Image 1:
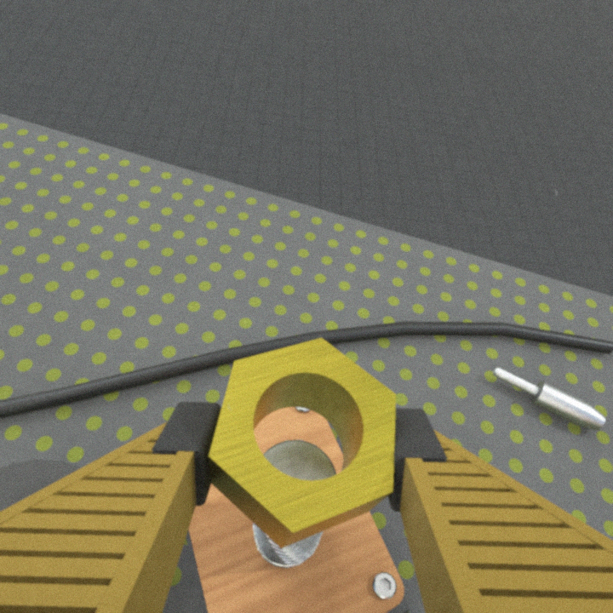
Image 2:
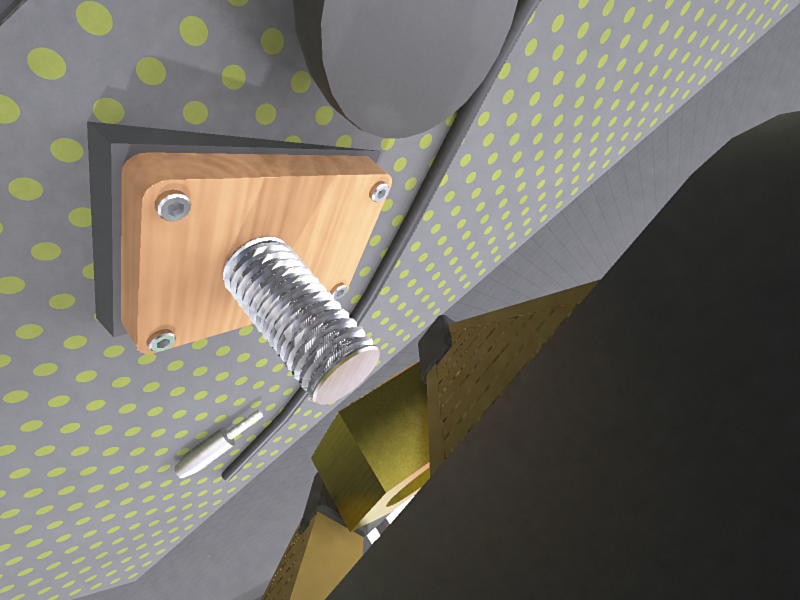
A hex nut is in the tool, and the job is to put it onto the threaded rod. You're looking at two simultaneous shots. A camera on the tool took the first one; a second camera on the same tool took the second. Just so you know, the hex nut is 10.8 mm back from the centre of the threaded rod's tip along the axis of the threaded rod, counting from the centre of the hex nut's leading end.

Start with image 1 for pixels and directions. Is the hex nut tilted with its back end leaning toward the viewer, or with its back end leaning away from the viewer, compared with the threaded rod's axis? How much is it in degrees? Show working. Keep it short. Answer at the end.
If it were straight, the hex nut would be seen about 23° from end-on
It's seen about 19° from end-on
Its back end leans 23 - 19 = 4° toward the viewer, so its leading end points away from the viewer
Answer: 4° toward
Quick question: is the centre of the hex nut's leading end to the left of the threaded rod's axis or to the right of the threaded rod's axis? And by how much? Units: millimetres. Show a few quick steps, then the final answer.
Leading end at (296, 452), threaded rod at (295, 479)
Gap along the axis ≈ 10.8 mm
Pushed straight on, it lands at (293, 471)
Its miss has a component of 3.5 px to the left
Scale that way ≈ 4.4 px/mm
Offset = 3.5 / 4.4 = 0.8 mm
Answer: 0.8 mm left
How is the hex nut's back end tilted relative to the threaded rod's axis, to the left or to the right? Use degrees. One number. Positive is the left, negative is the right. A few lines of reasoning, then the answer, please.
Leading end at (296, 452)
10 mm back along its center line: (303, 436)
If it were straight, that would be at (299, 431)
The difference has a component of 4.6 px to the right
At about 5.15 px/mm, that's 4.6 / 5.15 = 0.9 mm
Its back end leans asin(0.9 / 10) = 5° that way, so its leading end points to the left
Answer: -5
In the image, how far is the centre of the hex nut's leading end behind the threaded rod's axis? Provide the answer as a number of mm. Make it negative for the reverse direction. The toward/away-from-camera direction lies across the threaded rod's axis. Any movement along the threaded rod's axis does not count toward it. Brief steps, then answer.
Image 1: leading end at (296, 452), threaded rod at (295, 479)
Image 2: leading end at (383, 409), threaded rod at (349, 377)
Let g be the gap along the axis, d the offset away from image 1's camera, and s the offset to the right in image 1
s ≈ -0.8 mm
In image 1 it looks 5.2 mm out along the axis: 0.35 g + 0.94 d + 0.01 s = 5.2
In image 2 it looks 10.6 mm out along the axis: 0.94 g + 0.31 d + 0.12 s = 10.6
Solving: g = 10.9 mm, d = 1.5 mm
Answer: 1.5
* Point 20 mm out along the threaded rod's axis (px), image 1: (301, 441)
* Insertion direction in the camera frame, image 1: [-0.08, 0.64, 0.76]
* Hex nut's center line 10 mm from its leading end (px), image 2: (408, 447)
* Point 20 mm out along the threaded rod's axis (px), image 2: (404, 445)
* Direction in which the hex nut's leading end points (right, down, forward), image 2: [-0.55, -0.71, 0.44]
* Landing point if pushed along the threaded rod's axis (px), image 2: (354, 375)
